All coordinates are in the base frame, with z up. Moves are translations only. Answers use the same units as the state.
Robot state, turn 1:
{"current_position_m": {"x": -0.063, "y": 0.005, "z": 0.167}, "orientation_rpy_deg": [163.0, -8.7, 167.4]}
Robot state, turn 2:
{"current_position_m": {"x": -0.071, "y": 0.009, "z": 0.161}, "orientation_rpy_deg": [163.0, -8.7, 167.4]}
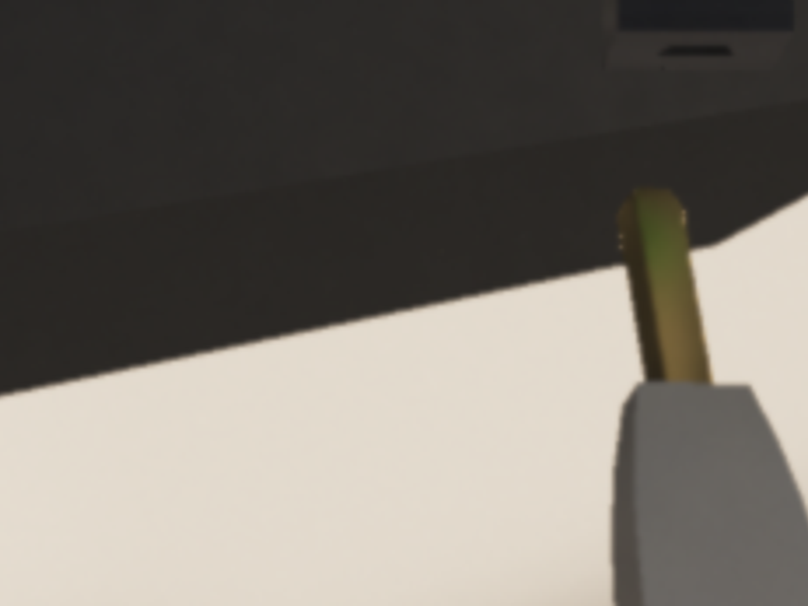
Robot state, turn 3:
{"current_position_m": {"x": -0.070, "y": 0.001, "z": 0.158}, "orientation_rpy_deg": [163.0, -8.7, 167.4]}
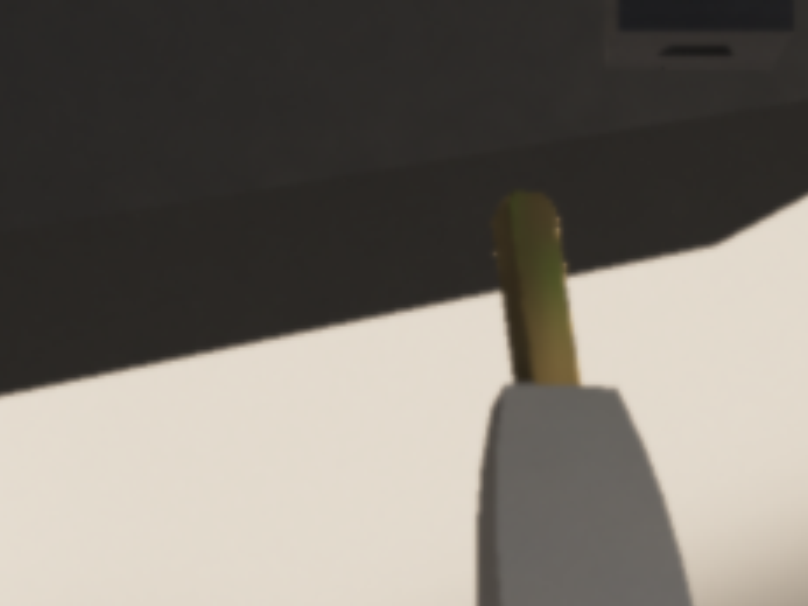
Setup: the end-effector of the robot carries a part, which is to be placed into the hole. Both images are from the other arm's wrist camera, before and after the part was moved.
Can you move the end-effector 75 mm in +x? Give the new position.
{"x": 0.005, "y": 0.001, "z": 0.158}

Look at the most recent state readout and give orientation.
[163.0, -8.7, 167.4]

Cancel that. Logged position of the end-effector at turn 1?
{"x": -0.063, "y": 0.005, "z": 0.167}
